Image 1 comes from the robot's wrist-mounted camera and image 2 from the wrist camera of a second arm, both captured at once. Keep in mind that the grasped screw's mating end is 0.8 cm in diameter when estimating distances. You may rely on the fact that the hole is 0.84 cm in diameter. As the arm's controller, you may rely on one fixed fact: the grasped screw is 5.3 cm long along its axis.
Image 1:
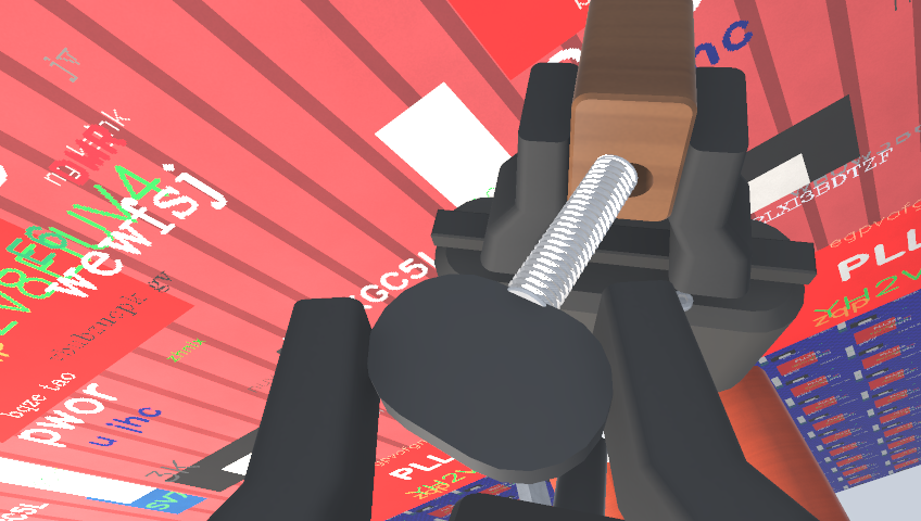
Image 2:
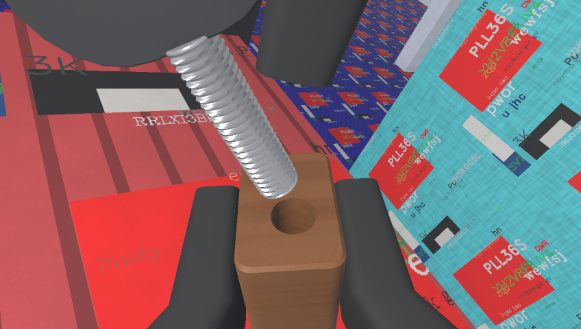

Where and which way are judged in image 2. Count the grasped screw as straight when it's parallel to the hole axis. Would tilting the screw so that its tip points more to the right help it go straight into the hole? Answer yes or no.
no

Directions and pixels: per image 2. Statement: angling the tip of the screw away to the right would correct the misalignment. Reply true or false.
false

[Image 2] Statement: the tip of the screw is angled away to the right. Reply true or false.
true

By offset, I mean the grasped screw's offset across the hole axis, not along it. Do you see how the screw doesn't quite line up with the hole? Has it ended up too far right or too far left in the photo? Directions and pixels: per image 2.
It's ended up too far left.

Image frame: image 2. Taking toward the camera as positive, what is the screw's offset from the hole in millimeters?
-5.0 mm
